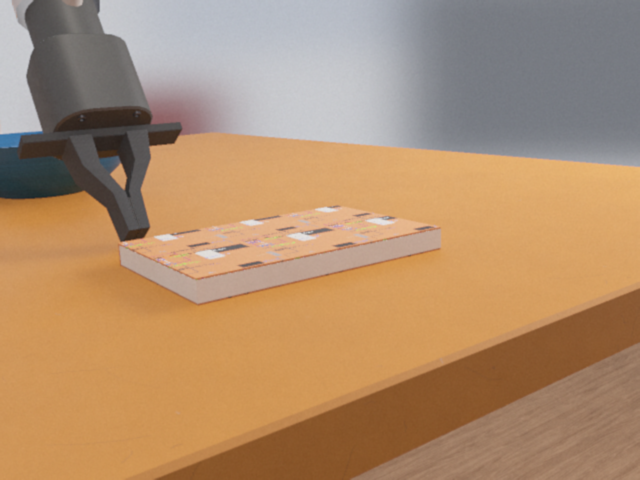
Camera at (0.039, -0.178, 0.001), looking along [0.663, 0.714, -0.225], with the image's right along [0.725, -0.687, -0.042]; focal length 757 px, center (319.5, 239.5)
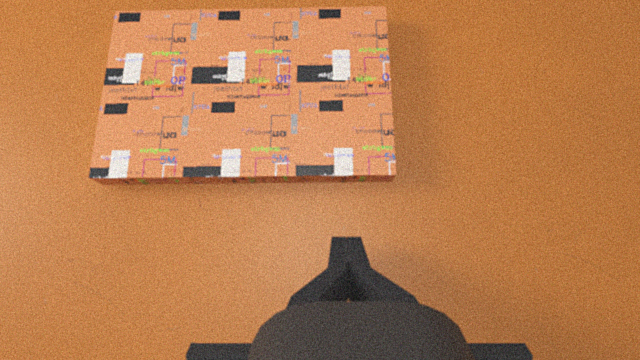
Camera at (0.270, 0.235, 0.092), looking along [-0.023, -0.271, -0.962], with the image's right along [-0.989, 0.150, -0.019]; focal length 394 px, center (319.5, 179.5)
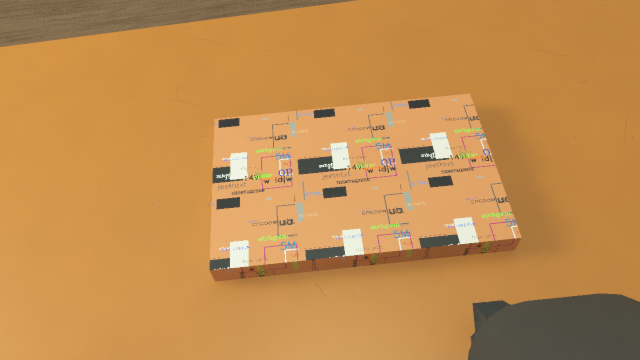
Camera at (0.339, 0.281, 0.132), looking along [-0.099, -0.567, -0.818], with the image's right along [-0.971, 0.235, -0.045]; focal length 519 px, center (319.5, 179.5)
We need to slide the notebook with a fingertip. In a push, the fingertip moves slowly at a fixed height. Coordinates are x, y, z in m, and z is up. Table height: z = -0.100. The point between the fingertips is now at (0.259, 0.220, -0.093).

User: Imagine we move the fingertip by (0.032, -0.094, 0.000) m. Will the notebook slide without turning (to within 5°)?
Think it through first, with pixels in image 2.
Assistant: The push goes from (346, 254) to (256, 84).
In image 2, it goes mostly up.
The center of mass is at (248, 93).
The push's line passes right of the center of mass.
Pushing up, right of the center of mass, turns it counterclockwise.
Answer: No.

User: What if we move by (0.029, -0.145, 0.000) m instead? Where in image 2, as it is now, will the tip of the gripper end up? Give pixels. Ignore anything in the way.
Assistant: (251, 4)
